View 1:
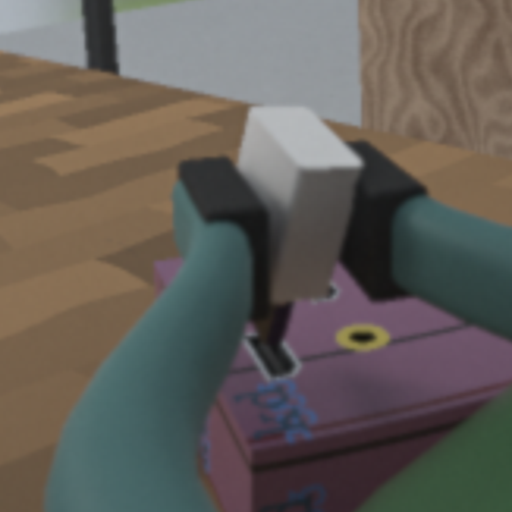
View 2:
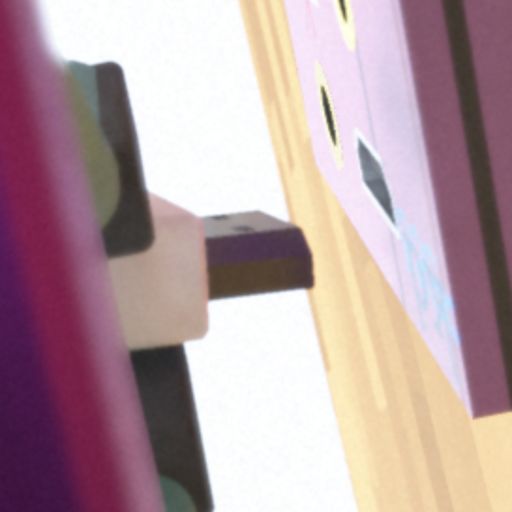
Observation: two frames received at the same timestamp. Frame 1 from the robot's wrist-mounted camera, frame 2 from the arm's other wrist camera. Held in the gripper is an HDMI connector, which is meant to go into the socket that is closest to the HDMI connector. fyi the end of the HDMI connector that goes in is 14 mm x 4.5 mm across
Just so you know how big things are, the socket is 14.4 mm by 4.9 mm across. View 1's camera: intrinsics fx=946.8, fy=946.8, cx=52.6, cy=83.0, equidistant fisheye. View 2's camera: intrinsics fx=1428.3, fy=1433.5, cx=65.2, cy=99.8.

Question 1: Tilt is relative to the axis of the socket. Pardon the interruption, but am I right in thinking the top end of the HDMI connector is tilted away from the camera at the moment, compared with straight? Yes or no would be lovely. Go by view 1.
No
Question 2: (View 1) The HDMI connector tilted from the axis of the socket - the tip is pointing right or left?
Left
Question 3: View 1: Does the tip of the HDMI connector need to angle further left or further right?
Further right
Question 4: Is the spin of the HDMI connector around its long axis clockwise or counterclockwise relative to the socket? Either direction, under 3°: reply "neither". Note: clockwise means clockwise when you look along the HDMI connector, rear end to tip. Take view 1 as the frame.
Counterclockwise
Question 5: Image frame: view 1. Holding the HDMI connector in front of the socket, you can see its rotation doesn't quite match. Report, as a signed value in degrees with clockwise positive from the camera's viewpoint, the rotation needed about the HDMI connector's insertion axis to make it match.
+7 degrees
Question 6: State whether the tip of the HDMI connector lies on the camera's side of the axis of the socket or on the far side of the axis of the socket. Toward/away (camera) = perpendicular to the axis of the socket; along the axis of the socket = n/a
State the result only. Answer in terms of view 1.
Camera's side
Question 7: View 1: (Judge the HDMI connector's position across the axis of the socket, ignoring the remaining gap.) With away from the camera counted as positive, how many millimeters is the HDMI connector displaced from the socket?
-4.1 mm
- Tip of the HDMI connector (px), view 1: x=260, y=316
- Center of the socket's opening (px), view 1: x=272, y=354
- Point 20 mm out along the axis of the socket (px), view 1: x=270, y=235
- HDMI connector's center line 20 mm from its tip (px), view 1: x=289, y=201
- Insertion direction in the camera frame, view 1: [0.09, 0.97, 0.20]
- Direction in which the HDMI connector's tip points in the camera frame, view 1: [-0.09, 0.91, 0.40]
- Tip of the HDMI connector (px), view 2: x=283, y=244
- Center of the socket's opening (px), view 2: x=374, y=177
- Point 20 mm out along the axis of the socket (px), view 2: x=138, y=227
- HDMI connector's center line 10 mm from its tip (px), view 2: x=164, y=258
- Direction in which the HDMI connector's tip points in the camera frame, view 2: [0.98, -0.09, 0.19]
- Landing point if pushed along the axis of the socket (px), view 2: x=389, y=222
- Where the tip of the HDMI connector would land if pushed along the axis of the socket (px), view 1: x=260, y=367
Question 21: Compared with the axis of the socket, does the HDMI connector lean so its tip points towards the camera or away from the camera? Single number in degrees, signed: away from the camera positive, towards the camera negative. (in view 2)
15
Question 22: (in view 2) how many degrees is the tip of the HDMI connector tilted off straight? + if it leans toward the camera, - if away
-15°
